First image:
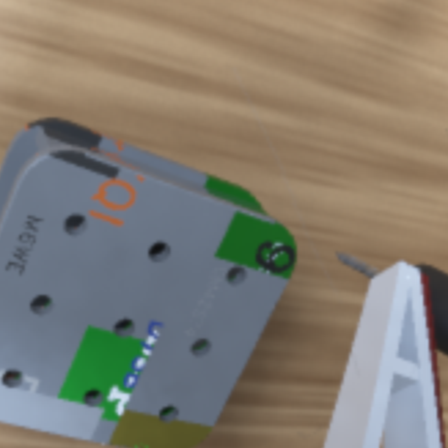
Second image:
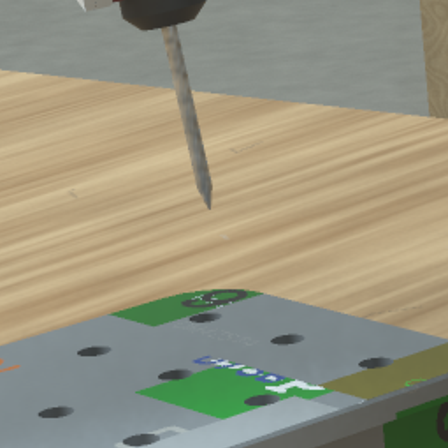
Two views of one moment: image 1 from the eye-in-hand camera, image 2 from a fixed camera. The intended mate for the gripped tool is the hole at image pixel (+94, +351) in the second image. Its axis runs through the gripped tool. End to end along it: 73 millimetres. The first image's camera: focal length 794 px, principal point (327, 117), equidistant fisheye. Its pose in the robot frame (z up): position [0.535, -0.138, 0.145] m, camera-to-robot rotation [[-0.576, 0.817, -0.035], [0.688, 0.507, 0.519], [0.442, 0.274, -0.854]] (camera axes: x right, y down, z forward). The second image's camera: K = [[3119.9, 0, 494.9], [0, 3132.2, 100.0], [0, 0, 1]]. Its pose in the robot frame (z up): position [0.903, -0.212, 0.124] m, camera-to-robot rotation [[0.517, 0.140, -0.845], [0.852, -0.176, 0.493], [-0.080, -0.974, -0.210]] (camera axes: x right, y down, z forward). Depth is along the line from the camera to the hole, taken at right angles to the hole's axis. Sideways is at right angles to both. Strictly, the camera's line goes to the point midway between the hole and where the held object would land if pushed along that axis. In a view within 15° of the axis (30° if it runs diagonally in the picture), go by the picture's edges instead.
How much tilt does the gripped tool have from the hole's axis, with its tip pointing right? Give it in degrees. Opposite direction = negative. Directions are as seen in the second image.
7
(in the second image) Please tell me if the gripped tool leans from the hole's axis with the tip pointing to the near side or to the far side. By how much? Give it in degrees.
Near side, 6 deg
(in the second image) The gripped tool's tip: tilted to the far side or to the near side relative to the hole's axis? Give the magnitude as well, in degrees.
Near side, 6 deg
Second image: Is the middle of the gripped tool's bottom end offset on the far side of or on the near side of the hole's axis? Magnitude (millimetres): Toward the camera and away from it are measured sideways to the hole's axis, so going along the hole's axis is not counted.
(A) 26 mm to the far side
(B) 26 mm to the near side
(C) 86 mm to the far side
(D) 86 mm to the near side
A
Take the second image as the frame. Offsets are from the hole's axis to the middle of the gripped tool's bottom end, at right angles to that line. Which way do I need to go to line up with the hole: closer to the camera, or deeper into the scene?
Closer to the camera.
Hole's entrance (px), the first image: (159, 252)
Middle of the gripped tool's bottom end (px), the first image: (336, 252)
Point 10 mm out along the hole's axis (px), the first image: (174, 277)
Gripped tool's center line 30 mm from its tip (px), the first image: (430, 304)
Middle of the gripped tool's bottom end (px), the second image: (209, 209)
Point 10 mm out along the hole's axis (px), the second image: (85, 270)
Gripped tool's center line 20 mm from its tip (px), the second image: (175, 57)
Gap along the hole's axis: 9 mm
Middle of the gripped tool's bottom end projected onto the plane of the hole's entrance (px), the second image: (217, 280)
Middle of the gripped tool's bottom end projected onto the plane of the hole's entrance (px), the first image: (314, 233)
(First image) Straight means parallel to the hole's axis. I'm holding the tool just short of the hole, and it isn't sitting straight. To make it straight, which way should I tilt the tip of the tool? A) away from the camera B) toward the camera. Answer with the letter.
B
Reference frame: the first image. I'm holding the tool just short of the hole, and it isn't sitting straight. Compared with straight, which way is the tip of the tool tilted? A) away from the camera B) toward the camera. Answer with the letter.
A
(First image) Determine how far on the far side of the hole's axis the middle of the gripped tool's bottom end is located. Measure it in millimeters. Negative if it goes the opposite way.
19
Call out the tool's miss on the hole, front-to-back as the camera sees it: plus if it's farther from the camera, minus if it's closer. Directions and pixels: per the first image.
+19 mm
